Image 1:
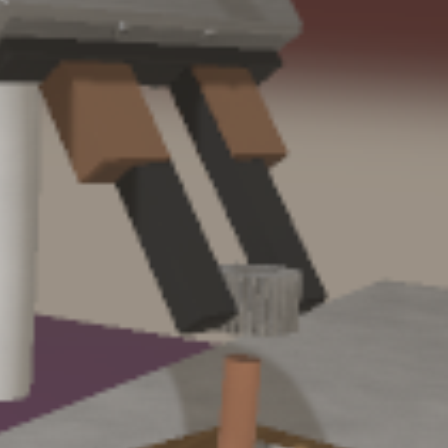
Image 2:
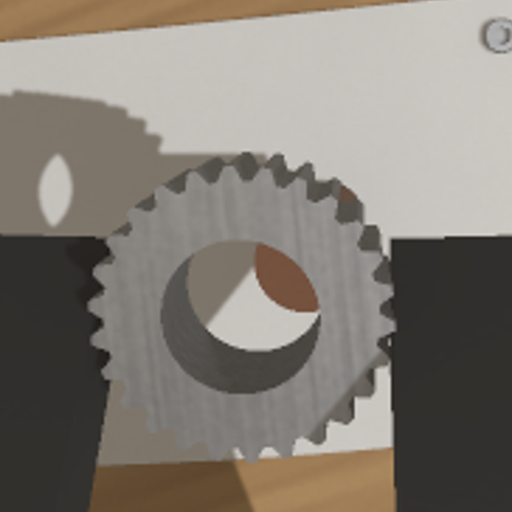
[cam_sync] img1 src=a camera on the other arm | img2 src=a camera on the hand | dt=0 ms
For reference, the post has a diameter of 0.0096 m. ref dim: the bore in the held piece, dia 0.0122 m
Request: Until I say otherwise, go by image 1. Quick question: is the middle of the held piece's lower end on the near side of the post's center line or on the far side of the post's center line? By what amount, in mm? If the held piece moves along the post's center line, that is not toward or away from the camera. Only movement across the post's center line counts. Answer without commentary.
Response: far side, 3.4 mm

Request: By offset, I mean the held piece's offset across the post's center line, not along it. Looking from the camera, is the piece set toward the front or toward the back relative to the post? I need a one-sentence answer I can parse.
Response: It is set toward the back.

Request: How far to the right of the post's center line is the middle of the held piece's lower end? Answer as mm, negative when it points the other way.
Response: 1.8
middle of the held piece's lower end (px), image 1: [252, 327]
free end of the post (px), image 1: [243, 358]
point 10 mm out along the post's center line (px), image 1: [246, 320]
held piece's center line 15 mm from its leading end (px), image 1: [255, 270]
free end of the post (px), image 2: [304, 263]
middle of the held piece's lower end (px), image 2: [256, 283]
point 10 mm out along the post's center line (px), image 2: [297, 279]
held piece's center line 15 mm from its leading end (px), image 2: [240, 317]
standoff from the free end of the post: 7.6 mm
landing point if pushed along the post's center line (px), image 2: [264, 271]
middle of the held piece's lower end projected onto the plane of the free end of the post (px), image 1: [250, 356]
